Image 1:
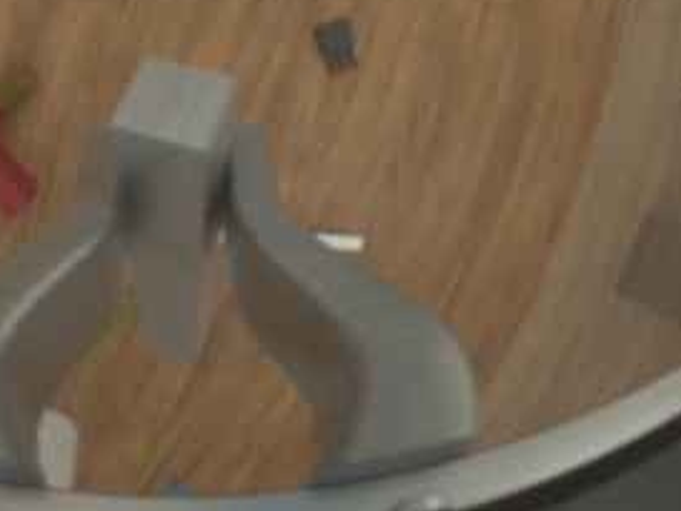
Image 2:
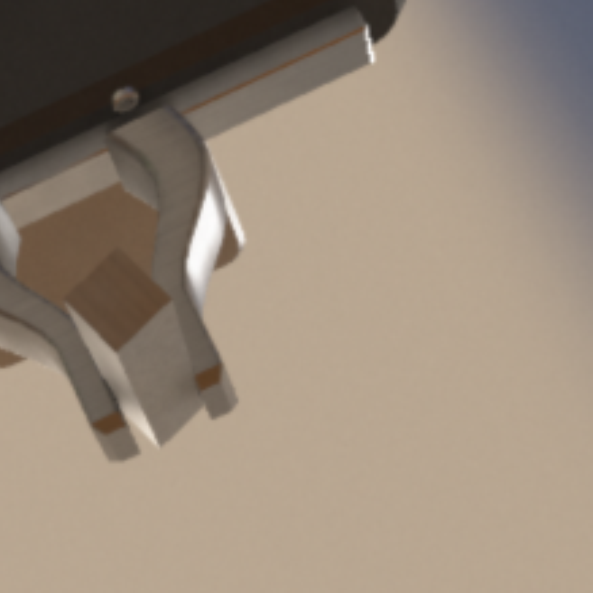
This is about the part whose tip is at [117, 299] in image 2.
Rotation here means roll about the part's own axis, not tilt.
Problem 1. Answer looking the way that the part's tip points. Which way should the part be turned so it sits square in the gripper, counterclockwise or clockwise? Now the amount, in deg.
Counterclockwise, 19.5°

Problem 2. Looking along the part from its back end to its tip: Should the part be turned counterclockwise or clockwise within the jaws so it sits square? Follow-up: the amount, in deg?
Counterclockwise, 19.5°

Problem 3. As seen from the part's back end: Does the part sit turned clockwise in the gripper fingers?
Yes
